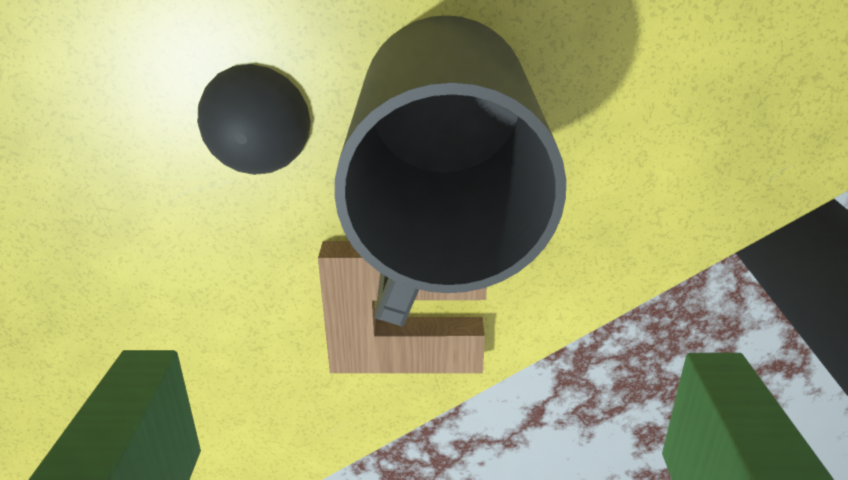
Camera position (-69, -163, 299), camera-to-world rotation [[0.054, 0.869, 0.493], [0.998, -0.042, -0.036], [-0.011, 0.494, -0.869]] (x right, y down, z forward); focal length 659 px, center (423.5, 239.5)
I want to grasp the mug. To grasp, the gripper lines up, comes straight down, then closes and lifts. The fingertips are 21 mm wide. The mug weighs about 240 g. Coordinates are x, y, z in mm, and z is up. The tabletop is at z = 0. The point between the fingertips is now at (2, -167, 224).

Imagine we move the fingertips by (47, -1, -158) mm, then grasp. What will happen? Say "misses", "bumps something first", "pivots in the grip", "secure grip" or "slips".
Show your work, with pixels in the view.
Open fingertips: (341, 209) and (527, 210)
Their height above the table: 66 mm
Way in: a finger hits the mug at (553, 231).
Answer: bumps something first

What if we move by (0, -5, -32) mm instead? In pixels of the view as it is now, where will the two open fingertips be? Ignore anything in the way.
(219, 288) and (597, 289)

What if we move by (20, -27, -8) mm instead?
(81, 462) and (492, 465)
